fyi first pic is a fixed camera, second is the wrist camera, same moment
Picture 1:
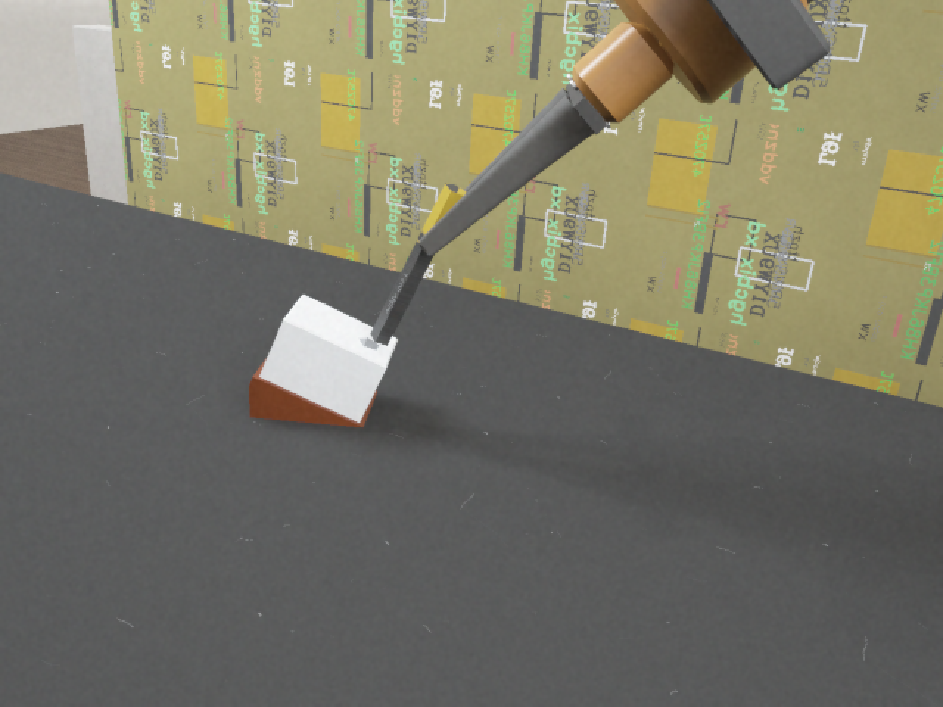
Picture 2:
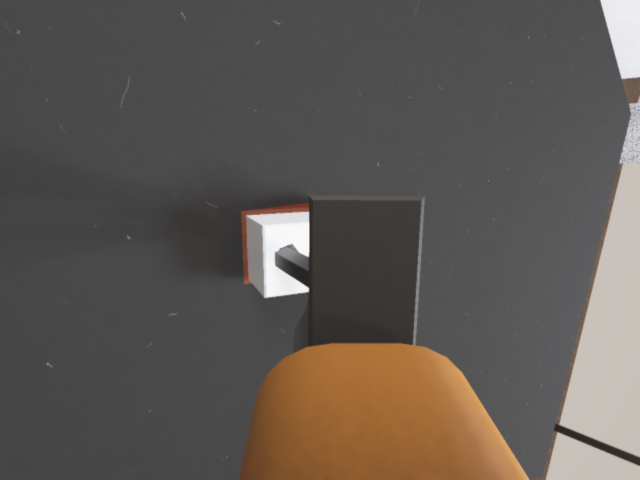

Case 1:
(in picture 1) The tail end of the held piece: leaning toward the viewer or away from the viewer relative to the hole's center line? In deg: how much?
toward, 4°
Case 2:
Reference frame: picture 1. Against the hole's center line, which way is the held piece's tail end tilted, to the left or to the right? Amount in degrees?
right, 1°
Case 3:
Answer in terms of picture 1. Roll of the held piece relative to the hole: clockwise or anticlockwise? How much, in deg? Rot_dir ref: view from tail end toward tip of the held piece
0°
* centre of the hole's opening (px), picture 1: [369, 343]
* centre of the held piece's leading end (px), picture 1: [380, 339]
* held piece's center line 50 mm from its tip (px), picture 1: [421, 258]
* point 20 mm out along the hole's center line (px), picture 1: [384, 311]
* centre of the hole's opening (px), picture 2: [288, 254]
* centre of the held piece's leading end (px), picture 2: [283, 258]
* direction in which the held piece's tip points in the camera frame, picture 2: [-0.37, -0.12, 0.92]
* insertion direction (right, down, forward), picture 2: [-0.38, -0.19, 0.90]
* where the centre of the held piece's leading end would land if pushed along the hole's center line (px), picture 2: [280, 255]
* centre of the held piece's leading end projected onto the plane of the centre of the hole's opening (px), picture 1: [376, 346]
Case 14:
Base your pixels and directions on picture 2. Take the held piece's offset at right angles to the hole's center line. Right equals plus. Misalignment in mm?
-4.2 mm
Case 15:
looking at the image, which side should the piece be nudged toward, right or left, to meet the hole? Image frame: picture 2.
right
